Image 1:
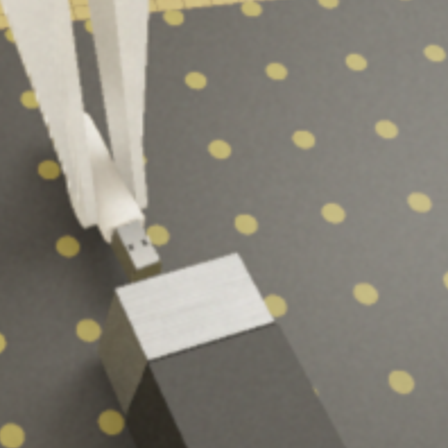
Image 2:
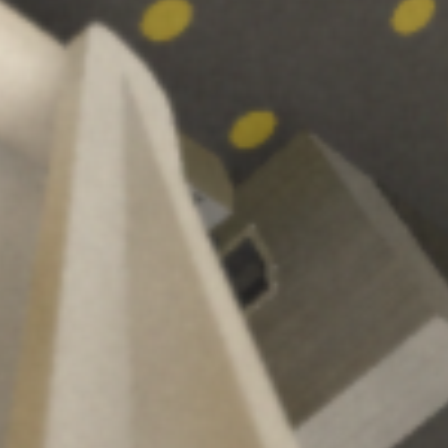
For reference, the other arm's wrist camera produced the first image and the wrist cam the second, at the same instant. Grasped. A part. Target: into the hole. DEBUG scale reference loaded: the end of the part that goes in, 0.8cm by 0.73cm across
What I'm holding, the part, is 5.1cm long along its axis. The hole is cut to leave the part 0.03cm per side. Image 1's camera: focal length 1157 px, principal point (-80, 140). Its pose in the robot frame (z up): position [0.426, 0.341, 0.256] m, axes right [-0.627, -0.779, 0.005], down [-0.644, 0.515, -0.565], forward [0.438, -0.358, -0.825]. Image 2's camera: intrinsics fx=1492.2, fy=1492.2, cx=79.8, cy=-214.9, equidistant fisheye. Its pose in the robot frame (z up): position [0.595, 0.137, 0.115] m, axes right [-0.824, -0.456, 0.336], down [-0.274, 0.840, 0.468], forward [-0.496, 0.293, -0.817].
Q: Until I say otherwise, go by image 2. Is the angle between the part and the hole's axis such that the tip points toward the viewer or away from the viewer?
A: toward
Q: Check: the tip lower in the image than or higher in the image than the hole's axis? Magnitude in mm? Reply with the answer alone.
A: higher, 5.5 mm
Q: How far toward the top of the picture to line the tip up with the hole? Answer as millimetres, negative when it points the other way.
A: -5.5
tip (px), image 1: (147, 271)
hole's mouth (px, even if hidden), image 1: (149, 316)
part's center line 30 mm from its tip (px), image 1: (95, 173)
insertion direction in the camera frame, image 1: [0.31, 0.79, -0.54]
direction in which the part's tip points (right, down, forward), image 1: [0.33, 0.77, -0.55]
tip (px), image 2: (203, 204)
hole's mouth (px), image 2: (235, 282)
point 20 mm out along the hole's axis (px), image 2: (133, 219)
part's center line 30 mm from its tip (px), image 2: (23, 87)
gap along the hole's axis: 11.8 mm
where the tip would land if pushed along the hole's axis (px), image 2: (259, 241)
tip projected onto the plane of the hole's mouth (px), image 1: (168, 314)
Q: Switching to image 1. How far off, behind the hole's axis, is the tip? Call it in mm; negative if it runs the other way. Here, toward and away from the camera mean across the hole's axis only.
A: +3.8
